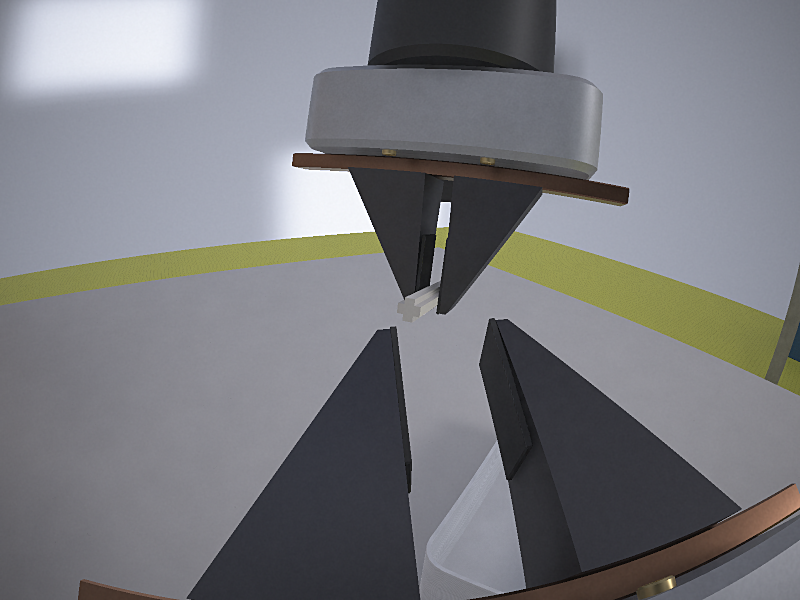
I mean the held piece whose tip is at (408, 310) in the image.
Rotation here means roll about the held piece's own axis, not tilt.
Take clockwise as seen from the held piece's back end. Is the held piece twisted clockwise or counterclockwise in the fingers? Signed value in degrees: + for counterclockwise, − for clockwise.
0.0
